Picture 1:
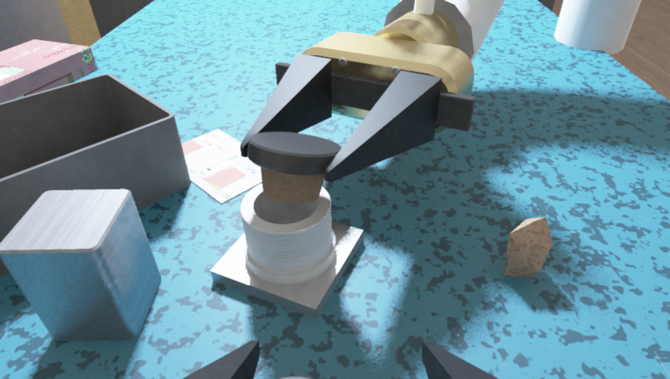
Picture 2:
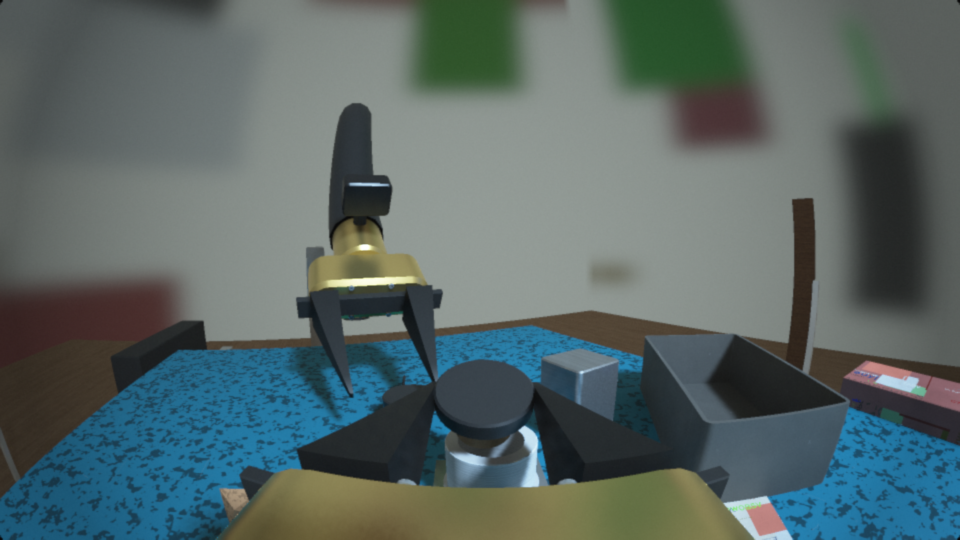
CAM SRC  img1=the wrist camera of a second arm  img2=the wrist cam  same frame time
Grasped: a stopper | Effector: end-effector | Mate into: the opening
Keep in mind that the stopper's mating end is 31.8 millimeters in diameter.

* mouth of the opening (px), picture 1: [285, 202]
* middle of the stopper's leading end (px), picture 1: [291, 193]
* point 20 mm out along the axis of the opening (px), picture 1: [282, 169]
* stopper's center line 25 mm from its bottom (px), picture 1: [296, 143]
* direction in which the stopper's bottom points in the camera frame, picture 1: [-0.13, 0.94, 0.31]
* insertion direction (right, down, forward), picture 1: [0.01, 0.80, 0.60]
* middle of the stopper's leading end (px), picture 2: [483, 426]
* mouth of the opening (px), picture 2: [491, 439]
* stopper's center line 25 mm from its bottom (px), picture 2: [484, 389]
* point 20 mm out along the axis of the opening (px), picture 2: [491, 403]
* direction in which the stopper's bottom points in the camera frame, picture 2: [-0.01, 0.92, 0.38]
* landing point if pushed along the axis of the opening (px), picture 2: [483, 439]
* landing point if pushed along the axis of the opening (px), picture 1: [292, 204]

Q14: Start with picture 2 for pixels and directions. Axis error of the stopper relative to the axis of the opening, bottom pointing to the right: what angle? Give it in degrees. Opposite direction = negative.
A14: -2

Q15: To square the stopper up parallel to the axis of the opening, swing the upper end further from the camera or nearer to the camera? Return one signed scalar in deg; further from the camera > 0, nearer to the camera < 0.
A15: 20

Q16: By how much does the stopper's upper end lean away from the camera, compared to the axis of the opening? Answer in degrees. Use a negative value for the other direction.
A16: -20

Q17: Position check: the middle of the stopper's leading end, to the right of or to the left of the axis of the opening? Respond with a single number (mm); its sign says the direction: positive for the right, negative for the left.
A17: -3.7

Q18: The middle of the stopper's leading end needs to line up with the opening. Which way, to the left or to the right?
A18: right
